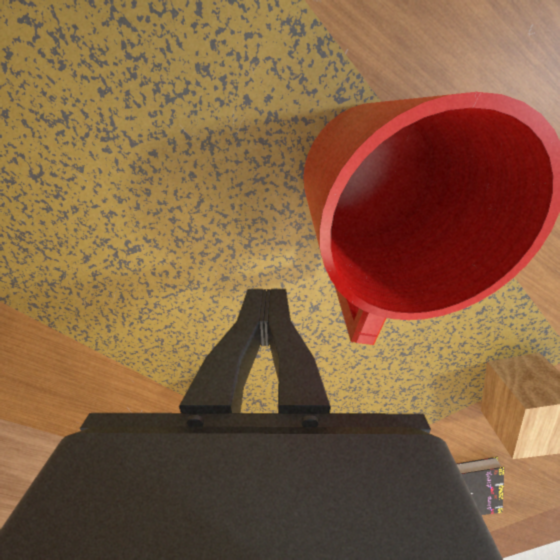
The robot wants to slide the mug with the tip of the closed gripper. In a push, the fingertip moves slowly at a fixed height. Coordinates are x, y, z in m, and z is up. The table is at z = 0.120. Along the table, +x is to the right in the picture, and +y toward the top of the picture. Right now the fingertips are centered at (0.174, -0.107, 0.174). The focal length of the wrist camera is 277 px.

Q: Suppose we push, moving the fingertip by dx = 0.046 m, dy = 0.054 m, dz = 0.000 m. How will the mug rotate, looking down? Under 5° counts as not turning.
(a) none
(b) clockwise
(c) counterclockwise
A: b
